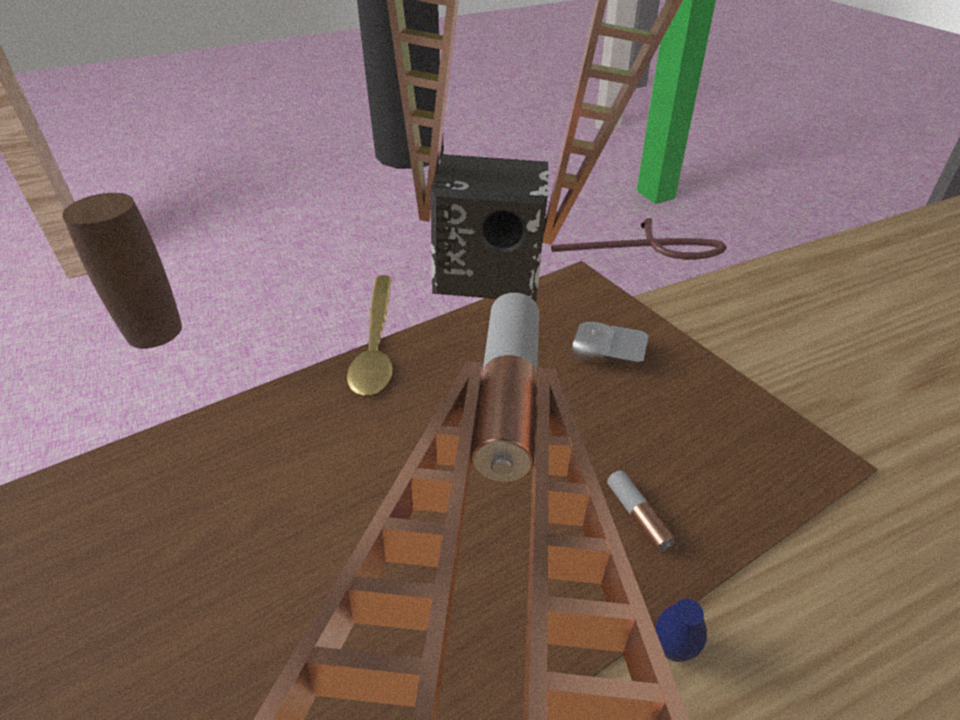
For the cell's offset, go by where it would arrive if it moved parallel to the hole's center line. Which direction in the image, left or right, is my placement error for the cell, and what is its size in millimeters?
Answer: Right, 5.2 mm

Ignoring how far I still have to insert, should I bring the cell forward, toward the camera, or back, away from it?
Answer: I should bring it back.

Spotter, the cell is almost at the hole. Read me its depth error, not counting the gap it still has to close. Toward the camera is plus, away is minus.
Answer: +3.8 mm

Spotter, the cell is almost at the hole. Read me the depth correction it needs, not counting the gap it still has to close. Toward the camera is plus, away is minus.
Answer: -3.8 mm
